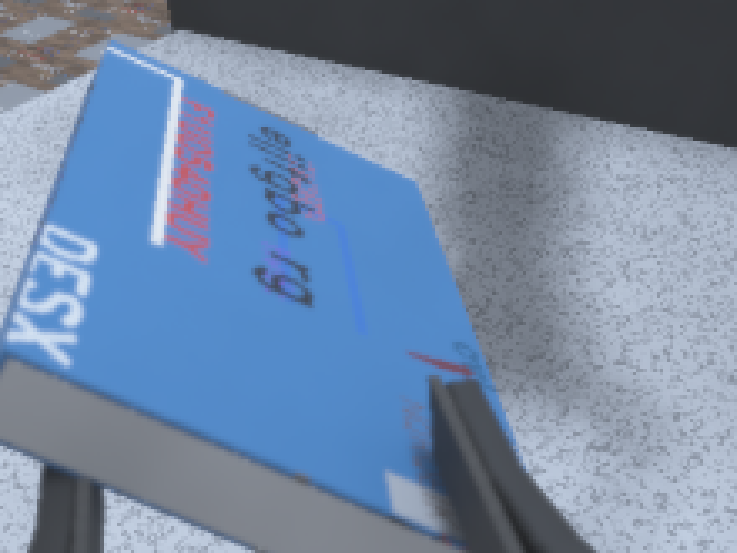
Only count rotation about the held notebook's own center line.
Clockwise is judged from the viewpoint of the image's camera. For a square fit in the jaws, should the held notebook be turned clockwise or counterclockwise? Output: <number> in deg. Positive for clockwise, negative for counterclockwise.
-31
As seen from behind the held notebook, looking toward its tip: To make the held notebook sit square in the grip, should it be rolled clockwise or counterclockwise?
counterclockwise
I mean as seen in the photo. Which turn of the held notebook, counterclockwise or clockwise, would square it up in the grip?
counterclockwise
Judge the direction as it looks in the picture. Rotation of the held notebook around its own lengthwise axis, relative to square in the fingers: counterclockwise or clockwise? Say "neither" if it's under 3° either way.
clockwise
